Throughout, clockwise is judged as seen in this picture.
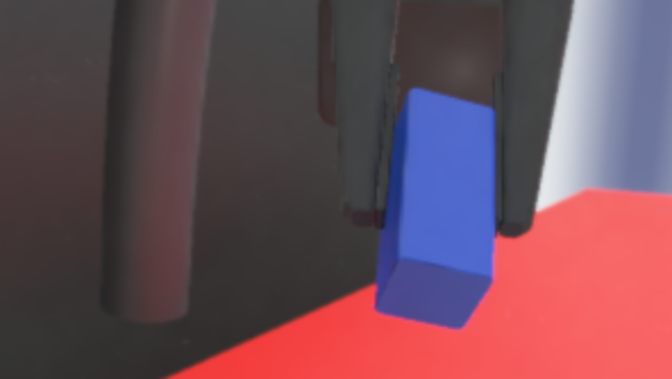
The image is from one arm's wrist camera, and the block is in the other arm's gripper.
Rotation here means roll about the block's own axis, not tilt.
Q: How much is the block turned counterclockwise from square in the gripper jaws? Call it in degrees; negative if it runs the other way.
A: -14
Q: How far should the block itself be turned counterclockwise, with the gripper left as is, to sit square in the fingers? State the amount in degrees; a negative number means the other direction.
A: 14
